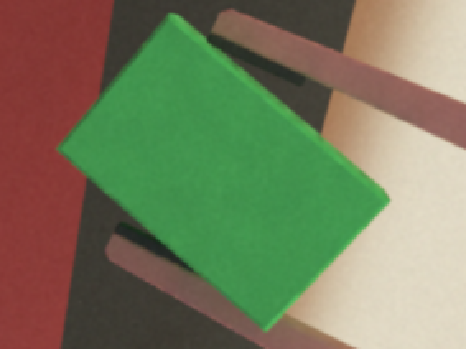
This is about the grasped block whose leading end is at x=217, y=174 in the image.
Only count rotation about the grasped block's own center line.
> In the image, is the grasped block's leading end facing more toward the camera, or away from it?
Toward
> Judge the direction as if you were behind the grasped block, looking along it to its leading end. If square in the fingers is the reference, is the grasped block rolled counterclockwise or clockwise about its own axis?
Counterclockwise
